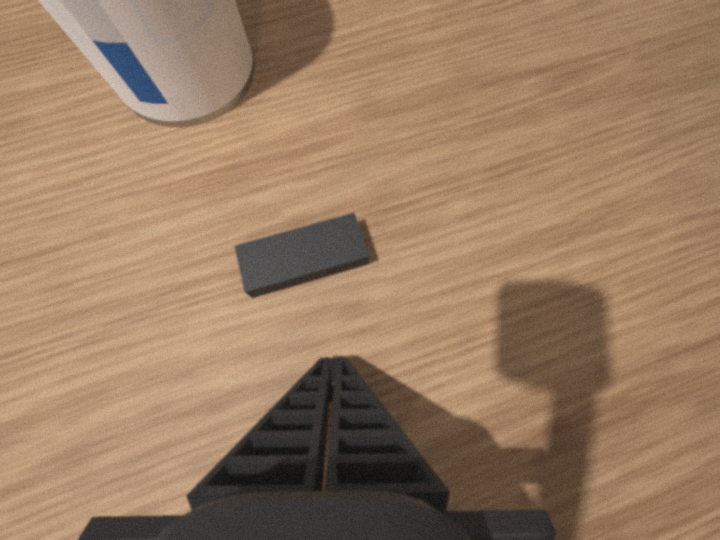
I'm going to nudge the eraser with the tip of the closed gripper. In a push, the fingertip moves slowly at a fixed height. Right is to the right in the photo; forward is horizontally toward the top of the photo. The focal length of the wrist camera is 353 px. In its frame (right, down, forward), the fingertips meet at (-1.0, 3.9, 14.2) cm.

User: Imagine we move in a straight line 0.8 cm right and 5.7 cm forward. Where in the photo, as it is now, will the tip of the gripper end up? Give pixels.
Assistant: (355, 235)

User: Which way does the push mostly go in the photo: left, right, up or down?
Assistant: up

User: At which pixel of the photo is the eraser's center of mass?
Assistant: (303, 255)

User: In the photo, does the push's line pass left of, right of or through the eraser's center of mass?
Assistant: Right of it

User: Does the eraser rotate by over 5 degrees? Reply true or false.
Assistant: true

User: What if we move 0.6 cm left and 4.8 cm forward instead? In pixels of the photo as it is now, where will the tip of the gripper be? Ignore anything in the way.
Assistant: (322, 253)

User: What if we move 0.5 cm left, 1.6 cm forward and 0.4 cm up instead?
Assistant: (321, 324)

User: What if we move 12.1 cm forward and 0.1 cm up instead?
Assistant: (338, 116)

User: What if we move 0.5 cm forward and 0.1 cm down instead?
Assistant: (334, 352)
